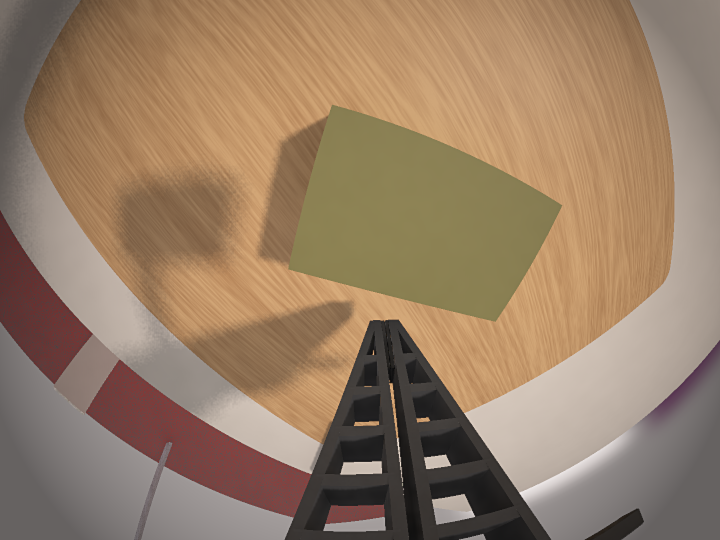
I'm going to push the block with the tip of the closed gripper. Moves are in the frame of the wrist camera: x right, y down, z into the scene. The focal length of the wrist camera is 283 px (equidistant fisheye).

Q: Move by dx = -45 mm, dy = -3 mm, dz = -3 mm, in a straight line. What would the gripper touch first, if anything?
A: Nothing

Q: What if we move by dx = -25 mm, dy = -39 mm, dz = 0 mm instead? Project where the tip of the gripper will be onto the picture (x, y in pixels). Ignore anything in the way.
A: (323, 234)

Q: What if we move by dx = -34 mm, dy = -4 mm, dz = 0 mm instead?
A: (300, 319)

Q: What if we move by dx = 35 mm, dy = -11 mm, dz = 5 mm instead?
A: (460, 298)

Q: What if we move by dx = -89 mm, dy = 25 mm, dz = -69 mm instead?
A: (90, 435)
